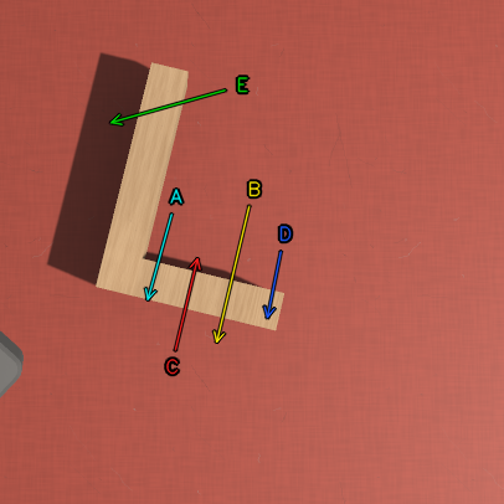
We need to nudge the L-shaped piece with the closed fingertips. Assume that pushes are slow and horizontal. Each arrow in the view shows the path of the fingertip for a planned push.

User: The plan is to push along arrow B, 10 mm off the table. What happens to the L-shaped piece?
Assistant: It slides, and turns clockwise by about 30° (seen from above).
